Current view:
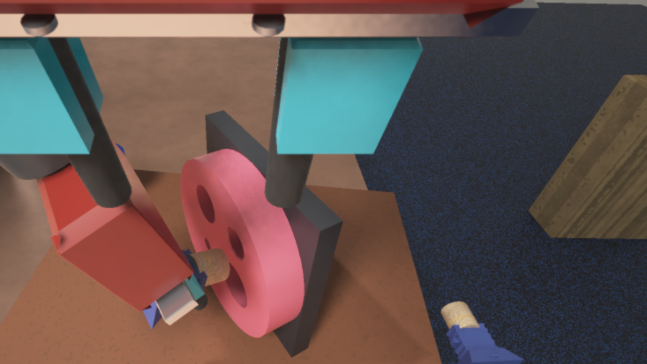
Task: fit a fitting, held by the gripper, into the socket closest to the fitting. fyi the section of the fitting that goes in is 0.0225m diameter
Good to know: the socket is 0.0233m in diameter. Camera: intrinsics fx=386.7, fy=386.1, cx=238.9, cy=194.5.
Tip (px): (220, 264)
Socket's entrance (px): (235, 243)
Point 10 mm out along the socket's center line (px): (222, 249)
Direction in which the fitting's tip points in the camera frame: [0.81, -0.12, 0.57]
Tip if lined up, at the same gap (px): (215, 251)
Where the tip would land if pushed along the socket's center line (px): (240, 255)
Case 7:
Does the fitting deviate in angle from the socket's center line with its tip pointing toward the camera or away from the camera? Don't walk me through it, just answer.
Away
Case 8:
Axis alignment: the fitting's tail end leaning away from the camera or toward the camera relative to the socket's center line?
Toward
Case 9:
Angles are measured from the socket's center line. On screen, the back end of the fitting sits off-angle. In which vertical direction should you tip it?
Down
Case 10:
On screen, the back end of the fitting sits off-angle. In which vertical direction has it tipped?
Up
